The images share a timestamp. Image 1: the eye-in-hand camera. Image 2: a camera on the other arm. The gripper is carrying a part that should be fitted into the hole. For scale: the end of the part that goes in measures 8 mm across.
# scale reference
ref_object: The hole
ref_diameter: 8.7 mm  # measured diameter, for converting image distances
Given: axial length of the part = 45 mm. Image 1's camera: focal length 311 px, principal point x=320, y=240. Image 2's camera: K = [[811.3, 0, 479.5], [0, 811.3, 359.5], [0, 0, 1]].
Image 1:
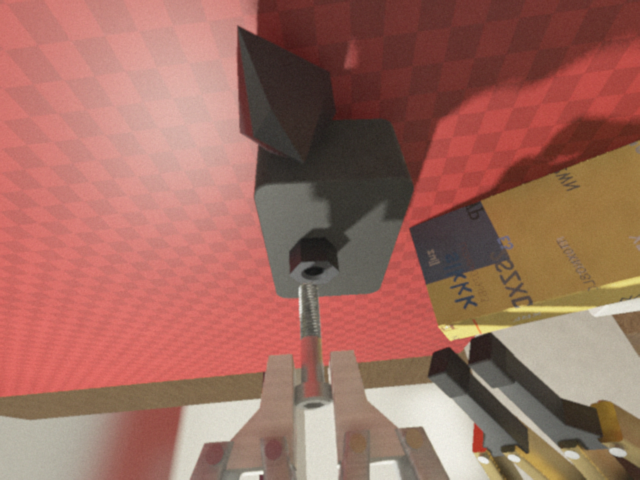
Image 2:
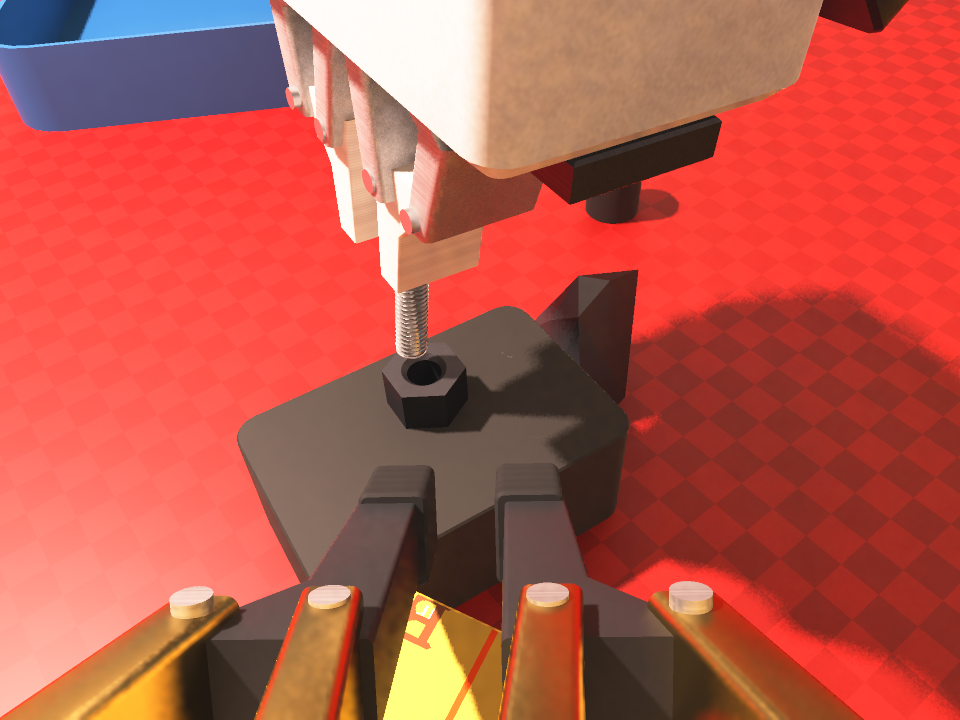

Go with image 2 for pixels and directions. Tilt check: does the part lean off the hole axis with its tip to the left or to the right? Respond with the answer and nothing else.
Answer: left
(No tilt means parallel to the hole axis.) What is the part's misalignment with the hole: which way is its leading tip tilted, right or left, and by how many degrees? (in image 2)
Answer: Left, 6 degrees
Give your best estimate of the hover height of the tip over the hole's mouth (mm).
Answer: 5.5 mm
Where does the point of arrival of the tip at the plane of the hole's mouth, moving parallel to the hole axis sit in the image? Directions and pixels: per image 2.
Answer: x=413, y=364
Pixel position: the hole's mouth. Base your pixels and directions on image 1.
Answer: x=314, y=273
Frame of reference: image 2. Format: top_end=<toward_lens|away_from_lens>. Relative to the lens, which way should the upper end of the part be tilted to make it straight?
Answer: top_end=toward_lens
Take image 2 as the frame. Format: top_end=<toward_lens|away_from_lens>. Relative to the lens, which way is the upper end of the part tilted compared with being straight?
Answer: top_end=away_from_lens
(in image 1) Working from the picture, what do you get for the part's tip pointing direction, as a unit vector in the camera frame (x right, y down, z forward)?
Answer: [-0.06, -0.73, 0.68]
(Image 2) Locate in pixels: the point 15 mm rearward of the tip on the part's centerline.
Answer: x=411, y=301
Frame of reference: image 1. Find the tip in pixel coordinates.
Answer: x=308, y=287
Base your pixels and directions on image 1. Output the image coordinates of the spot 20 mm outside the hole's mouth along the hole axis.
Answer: x=317, y=318
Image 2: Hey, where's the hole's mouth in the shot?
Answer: x=423, y=368
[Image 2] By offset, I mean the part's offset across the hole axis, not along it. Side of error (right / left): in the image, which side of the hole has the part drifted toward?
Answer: Left
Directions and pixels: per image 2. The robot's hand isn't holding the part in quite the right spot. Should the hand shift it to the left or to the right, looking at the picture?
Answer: It should shift it to the right.
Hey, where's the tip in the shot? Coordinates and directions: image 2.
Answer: x=411, y=349
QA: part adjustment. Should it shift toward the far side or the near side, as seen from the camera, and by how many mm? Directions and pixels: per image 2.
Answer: Near side, 2.0 mm
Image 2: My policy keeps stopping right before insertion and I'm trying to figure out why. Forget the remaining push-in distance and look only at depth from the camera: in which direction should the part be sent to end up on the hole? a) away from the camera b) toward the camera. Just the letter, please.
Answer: b
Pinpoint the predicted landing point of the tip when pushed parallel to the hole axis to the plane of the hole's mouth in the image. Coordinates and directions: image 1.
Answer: x=308, y=275
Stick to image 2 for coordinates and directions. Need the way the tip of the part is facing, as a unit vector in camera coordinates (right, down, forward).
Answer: [-0.06, 0.74, 0.67]
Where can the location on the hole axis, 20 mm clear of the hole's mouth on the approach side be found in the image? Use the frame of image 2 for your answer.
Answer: x=416, y=309
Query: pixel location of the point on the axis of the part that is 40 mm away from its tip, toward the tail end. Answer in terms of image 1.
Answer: x=313, y=389
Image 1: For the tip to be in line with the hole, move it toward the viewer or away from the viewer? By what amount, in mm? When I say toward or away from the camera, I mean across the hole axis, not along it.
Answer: toward, 1.4 mm
